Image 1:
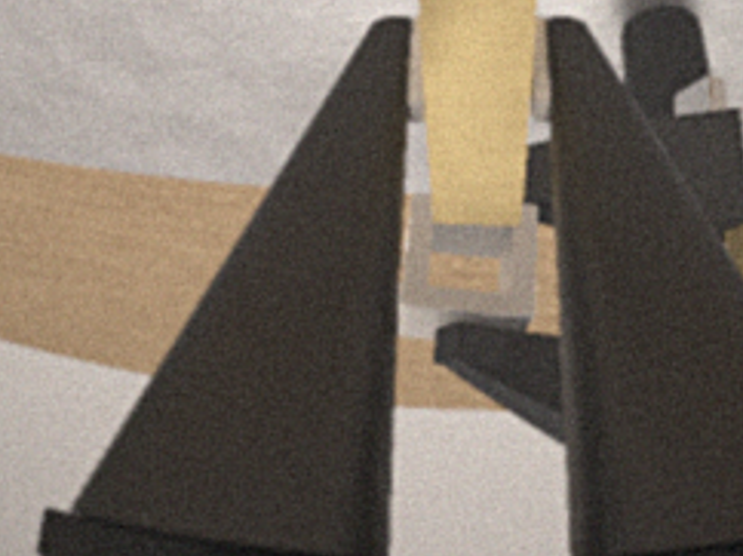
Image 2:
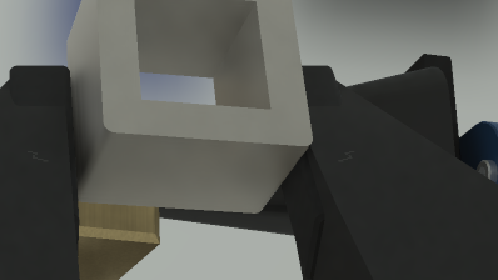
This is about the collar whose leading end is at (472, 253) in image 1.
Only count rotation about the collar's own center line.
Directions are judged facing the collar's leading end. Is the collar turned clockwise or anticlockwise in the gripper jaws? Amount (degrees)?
clockwise, 1°
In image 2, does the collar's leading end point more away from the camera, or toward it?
away
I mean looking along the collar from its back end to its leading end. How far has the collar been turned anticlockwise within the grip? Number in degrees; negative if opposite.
1
